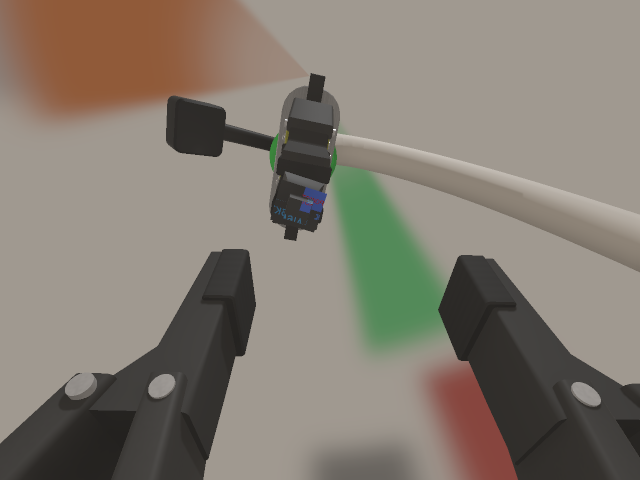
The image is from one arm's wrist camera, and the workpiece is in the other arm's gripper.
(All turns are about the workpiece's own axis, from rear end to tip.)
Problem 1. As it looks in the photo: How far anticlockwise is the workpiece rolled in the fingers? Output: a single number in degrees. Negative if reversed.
-7
